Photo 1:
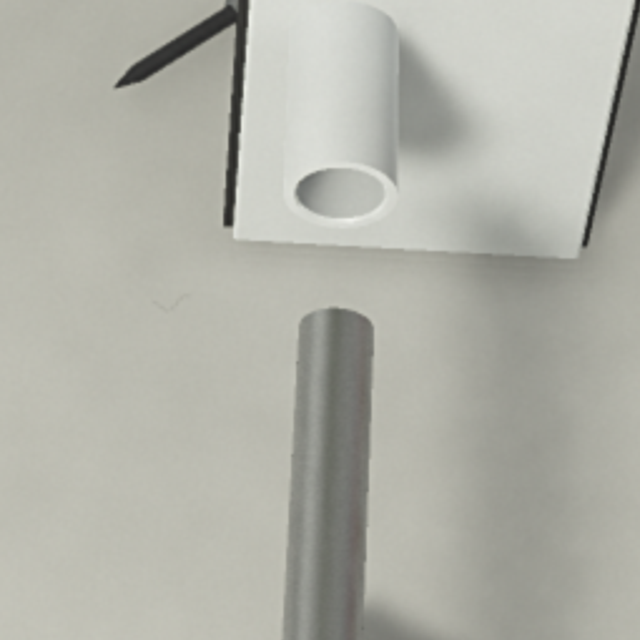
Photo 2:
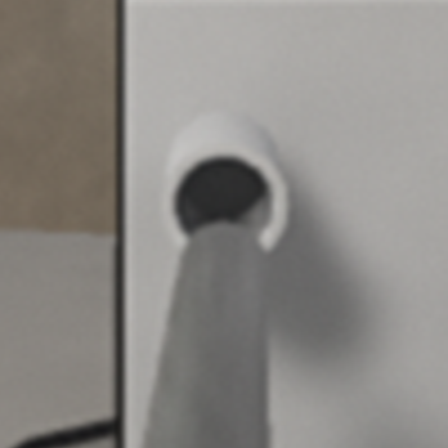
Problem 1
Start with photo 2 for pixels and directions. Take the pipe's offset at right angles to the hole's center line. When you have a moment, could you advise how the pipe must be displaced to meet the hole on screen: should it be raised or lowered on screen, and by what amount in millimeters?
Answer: Raised, 3.8 mm

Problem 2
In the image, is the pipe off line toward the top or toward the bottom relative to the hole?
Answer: Toward the bottom

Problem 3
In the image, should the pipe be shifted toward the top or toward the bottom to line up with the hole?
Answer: Toward the top
